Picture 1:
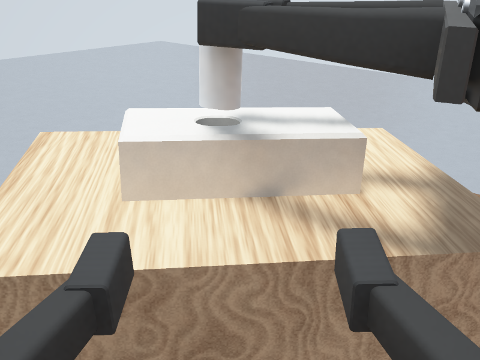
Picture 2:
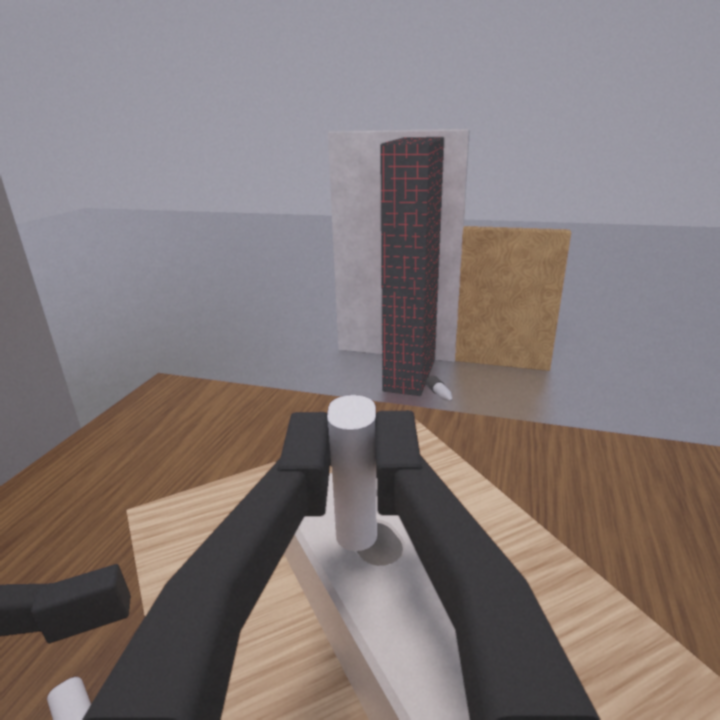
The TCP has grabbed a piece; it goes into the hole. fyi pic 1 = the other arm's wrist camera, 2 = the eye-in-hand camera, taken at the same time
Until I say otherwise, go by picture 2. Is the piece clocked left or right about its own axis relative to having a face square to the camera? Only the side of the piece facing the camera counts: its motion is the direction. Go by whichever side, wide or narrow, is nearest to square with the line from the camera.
Left
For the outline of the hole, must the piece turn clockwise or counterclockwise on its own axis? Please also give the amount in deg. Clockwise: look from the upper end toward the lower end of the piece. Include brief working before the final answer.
Across its lower end, its midline runs from (336,529) to (376,529)
Matched to the hole, that would run from (338,537) to (374,522)
So it's rolled about 29° clockwise
Answer: Counterclockwise, 29°
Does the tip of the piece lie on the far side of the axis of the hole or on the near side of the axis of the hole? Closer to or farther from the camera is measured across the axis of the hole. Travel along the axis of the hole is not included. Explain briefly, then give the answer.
Picture 2: lower end at (356,529), hole at (376,541)
Picture 1: lower end at (220,105), hole at (217,120)
Let g be the gap along the axis, d the offset away from picture 2's camera, and s the offset to the right in picture 2
s ≈ -5.8 mm
In picture 2 it looks 3.1 mm out along the axis: 0.7 g + 0.71 d + 0.02 s = 3.1
In picture 1 it looks 0.7 mm across the axis (right is positive): -0.93 d + 0.36 s = 0.7
Solving: g = 7.6 mm, d = -3.0 mm
Answer: Near side
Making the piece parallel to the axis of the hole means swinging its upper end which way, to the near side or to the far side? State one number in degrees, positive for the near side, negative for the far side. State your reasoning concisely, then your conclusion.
If it were straight, the piece would be seen about 46° from end-on
It's seen about 46° from end-on
Its upper end leans 46 - 46 = 0°
Answer: 0
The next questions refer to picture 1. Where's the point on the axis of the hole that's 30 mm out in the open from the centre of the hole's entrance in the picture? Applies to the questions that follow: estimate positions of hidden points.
(219,43)
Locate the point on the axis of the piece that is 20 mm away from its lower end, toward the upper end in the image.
(221,51)
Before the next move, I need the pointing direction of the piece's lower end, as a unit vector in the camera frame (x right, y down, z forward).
[-0.03, 0.92, 0.38]
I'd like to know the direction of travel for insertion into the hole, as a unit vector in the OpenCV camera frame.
[-0.03, 0.92, 0.38]
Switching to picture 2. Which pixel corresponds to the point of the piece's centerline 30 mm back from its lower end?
(353,443)
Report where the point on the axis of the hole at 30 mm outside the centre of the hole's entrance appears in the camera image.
(375,459)
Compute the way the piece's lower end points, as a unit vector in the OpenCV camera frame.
[0.03, 0.90, 0.44]
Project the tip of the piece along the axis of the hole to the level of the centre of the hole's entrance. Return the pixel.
(357,549)
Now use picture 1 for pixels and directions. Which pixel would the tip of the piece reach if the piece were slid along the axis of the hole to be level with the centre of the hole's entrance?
(219,125)
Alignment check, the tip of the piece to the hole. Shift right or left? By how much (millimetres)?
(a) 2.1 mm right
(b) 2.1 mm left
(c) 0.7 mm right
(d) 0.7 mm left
d
